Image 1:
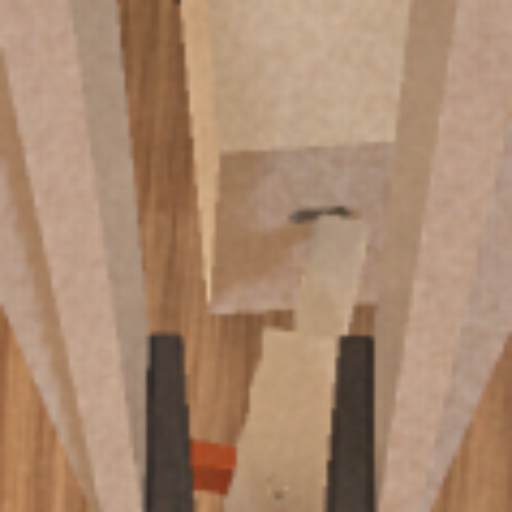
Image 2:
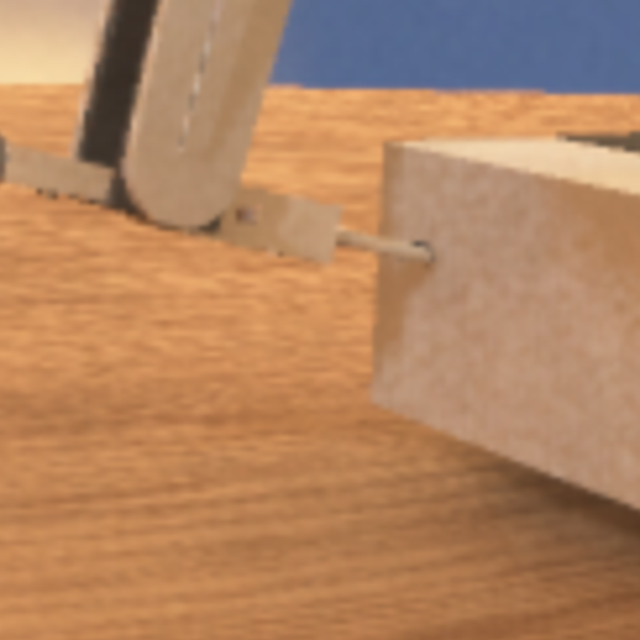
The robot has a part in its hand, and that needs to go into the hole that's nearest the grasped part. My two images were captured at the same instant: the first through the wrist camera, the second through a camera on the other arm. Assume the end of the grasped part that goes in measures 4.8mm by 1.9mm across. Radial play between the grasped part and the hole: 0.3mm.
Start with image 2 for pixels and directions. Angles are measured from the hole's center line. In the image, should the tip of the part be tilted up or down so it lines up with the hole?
up
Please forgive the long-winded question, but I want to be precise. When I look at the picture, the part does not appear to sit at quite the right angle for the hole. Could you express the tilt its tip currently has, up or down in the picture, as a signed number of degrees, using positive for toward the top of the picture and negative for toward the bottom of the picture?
-15°
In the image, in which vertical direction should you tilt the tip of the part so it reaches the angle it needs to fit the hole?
Up
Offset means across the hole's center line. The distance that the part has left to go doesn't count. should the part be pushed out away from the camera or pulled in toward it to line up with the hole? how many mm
pushed out away from the camera, 1.9 mm
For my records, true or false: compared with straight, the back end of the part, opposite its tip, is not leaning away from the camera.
False
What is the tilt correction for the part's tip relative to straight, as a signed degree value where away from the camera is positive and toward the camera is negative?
+15°
